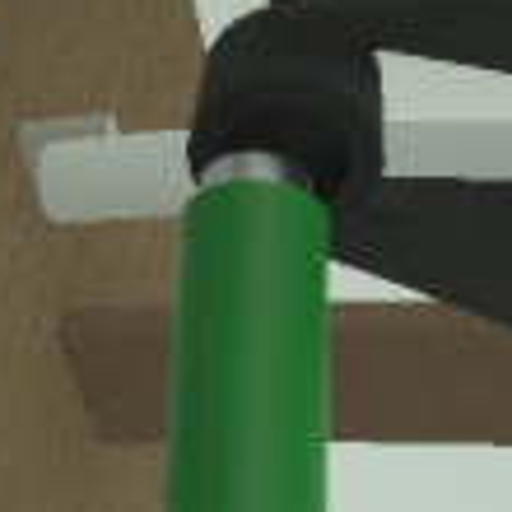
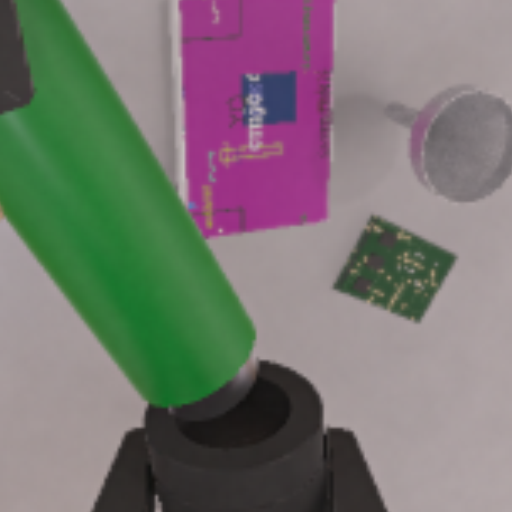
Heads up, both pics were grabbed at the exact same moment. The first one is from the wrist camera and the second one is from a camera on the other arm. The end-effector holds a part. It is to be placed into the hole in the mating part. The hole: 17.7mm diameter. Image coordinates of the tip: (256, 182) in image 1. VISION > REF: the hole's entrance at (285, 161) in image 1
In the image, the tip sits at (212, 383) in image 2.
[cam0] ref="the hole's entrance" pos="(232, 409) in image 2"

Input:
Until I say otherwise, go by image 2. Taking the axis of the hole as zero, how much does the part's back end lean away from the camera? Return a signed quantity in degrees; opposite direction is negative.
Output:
-5
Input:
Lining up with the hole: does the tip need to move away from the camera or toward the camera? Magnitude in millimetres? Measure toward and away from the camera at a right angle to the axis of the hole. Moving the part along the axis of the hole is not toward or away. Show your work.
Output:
Image 2: tip at (212, 383), hole at (232, 409)
Image 1: tip at (256, 182), hole at (285, 161)
Let g be the gap along the axis, d the offset away from image 2's camera, and s the offset to the right in image 2
s ≈ -2.5 mm
In image 2 it looks 4.3 mm out along the axis: 0.78 g + 0.63 d + 0.01 s = 4.3
In image 1 it looks -3.8 mm across the axis (right is positive): -1.0 d + 0.07 s = -3.8
Solving: g = 2.6 mm, d = 3.6 mm
So: 3.6 mm toward
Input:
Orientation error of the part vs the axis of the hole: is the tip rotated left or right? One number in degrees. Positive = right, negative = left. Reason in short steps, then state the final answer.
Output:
Tip at (212, 383)
50 mm back along its center line: (31, 112)
If it were straight, that would be at (171, 57)
The difference has a component of 144.2 px left
At about 8.4 px/mm, that's 144.2 / 8.4 = 17.2 mm
Its back end leans asin(17.2 / 50) = 20° that way, so its tip points right
So: 20
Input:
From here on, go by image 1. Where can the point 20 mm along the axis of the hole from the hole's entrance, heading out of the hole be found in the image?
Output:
(277, 247)
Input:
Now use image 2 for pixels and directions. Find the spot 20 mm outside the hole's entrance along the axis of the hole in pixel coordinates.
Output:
(219, 296)
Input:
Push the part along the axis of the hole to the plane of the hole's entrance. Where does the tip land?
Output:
(214, 397)
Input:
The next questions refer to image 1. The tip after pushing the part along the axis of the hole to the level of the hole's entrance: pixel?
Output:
(257, 171)
